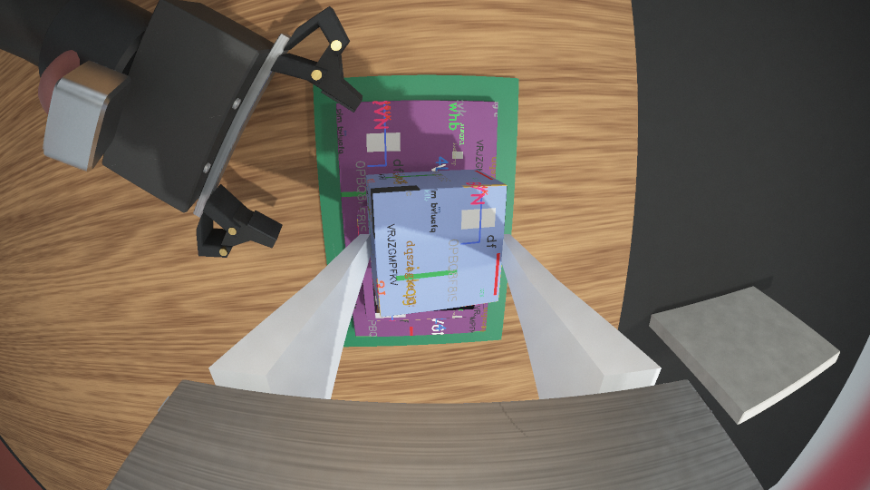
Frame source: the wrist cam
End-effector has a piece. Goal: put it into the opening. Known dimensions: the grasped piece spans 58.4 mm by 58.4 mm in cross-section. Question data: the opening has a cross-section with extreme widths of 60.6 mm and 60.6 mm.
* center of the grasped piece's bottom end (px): (423, 225)
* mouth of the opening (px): (424, 266)
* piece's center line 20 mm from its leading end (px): (432, 239)
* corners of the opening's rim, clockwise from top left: (367, 216), (479, 213), (474, 309), (375, 313)
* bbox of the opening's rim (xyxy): [367, 213, 479, 313]
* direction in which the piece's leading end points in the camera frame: [-0.25, -0.37, 0.90]
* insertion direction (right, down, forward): [-0.08, -0.37, 0.93]
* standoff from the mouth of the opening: 5.2 mm
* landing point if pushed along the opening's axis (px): (423, 222)
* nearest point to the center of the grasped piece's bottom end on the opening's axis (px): (425, 270)
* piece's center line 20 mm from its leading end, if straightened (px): (426, 239)
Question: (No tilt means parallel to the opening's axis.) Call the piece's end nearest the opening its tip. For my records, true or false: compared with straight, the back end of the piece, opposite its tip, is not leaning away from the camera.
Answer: False
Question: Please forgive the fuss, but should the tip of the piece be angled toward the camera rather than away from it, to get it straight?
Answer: No
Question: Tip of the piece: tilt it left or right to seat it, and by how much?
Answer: Right by 9°
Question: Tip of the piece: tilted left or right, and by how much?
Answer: Left by 9°
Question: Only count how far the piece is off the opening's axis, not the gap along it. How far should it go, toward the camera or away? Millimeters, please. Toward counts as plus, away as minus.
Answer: -25.9 mm
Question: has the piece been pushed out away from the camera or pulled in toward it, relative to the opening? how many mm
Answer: pulled in toward the camera, 25.9 mm
